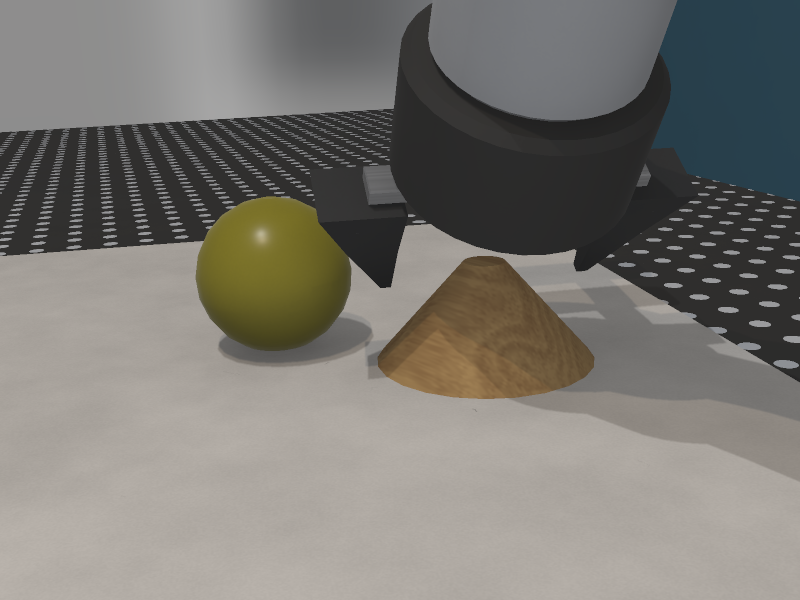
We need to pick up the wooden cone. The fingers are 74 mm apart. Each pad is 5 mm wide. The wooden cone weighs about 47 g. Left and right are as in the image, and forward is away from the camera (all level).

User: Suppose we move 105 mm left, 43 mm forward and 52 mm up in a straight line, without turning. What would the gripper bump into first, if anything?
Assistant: The ball
